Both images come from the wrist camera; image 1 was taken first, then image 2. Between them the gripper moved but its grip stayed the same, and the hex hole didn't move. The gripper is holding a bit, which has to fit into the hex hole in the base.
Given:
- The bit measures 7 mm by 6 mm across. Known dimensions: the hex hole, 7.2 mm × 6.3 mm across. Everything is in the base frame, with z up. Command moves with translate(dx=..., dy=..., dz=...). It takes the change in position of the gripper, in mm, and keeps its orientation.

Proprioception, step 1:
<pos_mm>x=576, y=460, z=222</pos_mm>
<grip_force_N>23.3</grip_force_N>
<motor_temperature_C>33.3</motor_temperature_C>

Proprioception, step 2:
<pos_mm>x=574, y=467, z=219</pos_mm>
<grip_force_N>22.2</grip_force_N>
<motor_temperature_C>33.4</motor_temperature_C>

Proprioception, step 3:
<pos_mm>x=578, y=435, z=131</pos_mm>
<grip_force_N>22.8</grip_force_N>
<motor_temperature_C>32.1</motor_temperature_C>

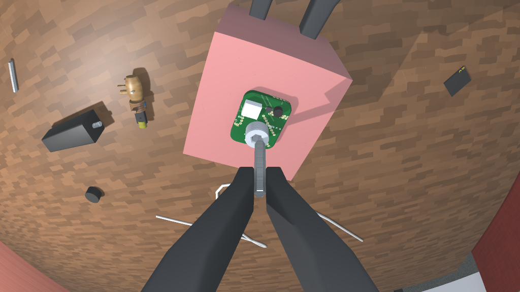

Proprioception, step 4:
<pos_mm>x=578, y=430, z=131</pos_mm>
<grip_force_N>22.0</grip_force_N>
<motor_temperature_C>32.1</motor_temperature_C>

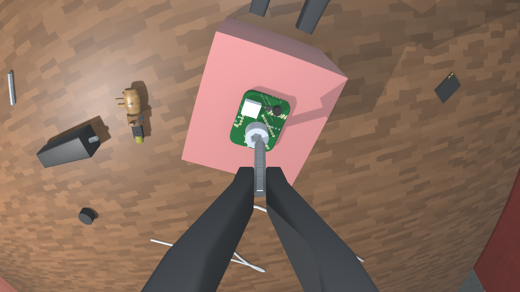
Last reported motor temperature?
32.1 C

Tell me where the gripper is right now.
x=578, y=430, z=131

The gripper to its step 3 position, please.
translate(dx=0, dy=5, dz=0)
